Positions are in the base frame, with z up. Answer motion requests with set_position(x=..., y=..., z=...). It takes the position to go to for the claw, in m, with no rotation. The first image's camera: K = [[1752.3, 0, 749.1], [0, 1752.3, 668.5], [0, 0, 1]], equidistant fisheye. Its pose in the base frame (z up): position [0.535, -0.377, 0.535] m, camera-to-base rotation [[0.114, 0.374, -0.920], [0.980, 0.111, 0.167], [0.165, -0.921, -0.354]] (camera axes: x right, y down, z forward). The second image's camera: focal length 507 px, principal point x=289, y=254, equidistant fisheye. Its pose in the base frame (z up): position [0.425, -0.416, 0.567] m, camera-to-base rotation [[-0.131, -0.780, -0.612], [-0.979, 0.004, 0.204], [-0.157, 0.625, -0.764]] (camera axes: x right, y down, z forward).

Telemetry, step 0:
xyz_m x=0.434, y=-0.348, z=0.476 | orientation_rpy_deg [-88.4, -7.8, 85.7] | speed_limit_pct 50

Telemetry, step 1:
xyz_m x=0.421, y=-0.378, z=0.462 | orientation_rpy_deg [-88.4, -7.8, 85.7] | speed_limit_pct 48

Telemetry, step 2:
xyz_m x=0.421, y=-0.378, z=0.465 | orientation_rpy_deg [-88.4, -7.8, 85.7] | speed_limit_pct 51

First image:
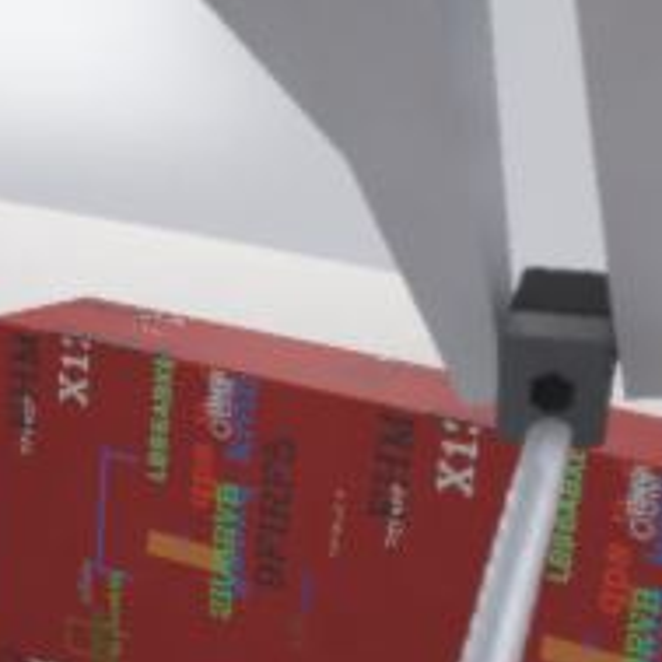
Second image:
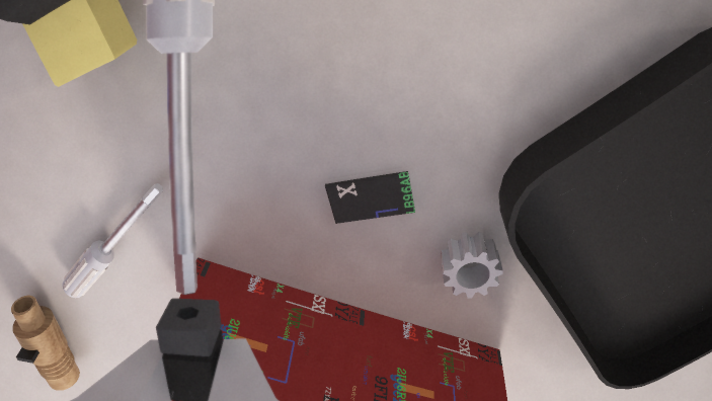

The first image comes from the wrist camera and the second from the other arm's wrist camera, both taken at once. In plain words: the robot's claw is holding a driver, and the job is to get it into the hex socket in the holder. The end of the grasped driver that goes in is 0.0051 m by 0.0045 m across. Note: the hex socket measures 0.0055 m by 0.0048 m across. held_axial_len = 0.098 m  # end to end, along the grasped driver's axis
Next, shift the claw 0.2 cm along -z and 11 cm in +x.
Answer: set_position(x=0.531, y=-0.378, z=0.463)
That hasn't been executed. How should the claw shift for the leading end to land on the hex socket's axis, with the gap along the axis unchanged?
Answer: set_position(x=0.422, y=-0.379, z=0.468)
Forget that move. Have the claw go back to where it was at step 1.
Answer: set_position(x=0.421, y=-0.378, z=0.462)
